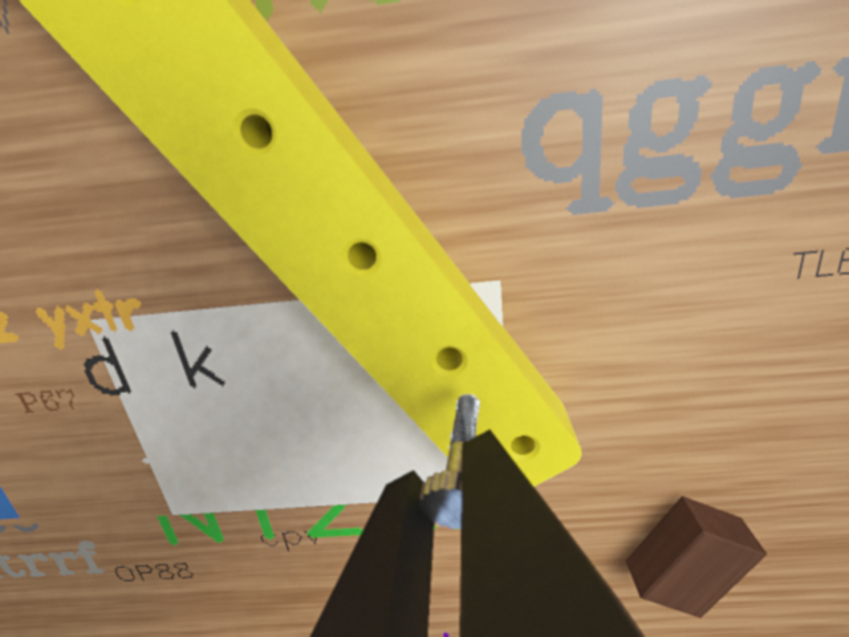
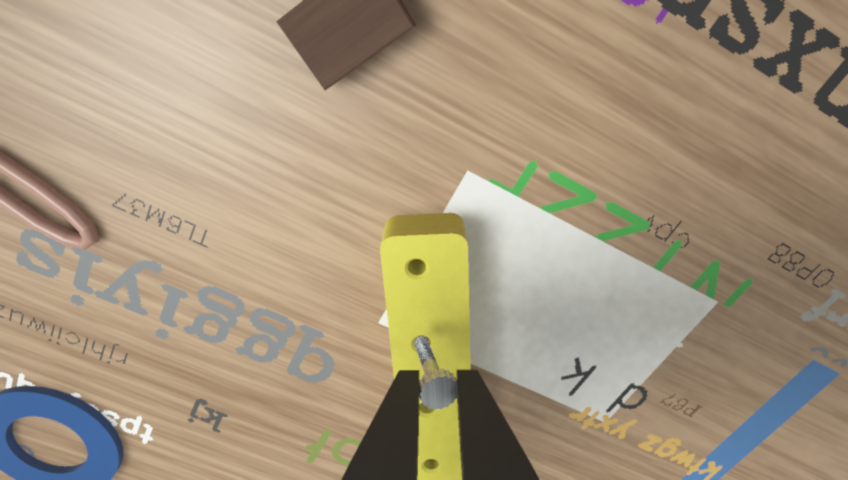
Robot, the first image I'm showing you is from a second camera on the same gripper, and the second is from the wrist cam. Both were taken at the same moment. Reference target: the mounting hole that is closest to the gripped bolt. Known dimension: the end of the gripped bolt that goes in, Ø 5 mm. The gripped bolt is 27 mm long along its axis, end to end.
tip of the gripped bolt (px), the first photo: [468, 401]
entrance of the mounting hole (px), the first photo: [449, 361]
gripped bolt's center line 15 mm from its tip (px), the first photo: [460, 454]
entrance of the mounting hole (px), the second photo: [422, 344]
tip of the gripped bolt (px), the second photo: [421, 341]
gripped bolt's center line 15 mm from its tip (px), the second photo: [430, 367]
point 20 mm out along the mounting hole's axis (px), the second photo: [421, 382]
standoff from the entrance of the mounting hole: 8 mm
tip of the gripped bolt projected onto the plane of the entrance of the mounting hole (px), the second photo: [421, 328]
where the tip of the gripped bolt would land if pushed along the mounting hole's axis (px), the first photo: [466, 382]
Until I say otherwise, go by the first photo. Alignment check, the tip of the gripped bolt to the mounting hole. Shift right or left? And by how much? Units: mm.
4 mm left
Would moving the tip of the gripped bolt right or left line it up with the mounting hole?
left
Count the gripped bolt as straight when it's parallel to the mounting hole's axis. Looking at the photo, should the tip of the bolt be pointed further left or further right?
It should be pointed further left.
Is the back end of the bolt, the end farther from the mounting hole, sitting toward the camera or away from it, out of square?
Away from it
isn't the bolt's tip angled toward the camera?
yes
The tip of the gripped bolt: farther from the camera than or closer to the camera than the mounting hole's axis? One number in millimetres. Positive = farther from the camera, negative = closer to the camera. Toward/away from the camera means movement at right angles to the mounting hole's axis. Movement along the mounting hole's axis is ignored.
6
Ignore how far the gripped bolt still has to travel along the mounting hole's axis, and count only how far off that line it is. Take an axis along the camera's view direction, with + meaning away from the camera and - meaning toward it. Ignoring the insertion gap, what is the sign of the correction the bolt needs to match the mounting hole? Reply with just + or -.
-
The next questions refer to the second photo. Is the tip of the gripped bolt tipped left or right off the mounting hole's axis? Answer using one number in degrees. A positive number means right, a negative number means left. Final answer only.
-13
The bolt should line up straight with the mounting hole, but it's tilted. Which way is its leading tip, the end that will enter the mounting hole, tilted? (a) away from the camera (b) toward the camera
a
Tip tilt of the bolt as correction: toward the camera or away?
As correction, the tip should be tilted 4° toward the camera.
